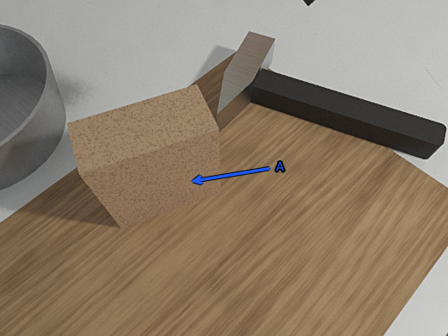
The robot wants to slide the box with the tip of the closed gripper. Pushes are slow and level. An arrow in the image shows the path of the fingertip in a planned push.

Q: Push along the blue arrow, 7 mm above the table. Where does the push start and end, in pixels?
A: From (268, 168) to (194, 180)

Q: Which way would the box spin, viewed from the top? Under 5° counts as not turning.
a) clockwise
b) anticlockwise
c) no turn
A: c
